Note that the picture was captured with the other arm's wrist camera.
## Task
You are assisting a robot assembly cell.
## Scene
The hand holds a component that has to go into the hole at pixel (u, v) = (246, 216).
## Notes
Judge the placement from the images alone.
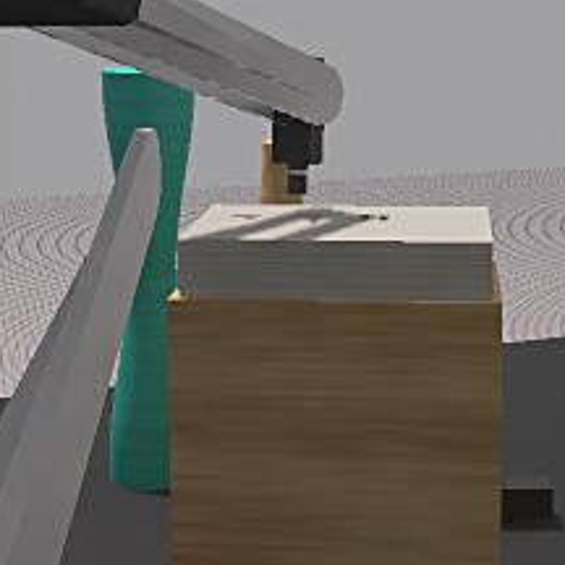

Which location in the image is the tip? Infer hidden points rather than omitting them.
(297, 194)
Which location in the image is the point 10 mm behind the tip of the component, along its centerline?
(297, 151)
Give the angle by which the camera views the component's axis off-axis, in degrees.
87
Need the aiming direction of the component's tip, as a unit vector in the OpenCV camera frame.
[-0.02, 1.00, -0.03]
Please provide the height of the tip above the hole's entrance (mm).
4.2
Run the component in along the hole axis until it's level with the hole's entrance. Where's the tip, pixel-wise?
(297, 212)
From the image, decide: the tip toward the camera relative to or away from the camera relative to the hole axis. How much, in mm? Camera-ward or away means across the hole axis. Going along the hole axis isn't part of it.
Unclear from this view: probably between 1.0 mm away and 14.0 mm away. A closer look or another angle would help.
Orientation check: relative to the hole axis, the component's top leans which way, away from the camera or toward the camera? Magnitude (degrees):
Can't tell exactly from this view: probably between 16° toward and 13° away. I'd look again from closer, or from another side.
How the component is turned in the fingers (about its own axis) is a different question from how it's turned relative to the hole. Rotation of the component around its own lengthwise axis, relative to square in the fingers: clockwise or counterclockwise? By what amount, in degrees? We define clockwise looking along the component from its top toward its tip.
Unclear from this view: probably between 7° counterclockwise and 63° counterclockwise. A closer look or another angle would help.
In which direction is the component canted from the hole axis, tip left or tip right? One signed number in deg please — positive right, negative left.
-2
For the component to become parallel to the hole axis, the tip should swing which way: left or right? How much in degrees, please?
2° right
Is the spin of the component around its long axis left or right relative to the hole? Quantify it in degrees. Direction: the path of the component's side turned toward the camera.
Can't tell exactly from this view: somewhere between 64° left and 8° left. I'd look again from closer, or from another side.
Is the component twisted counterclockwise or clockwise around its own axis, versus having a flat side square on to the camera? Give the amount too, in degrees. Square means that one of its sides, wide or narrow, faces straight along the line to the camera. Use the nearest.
Can't tell exactly from this view: probably between 71° clockwise and 15° clockwise. I'd look again from closer, or from another side.
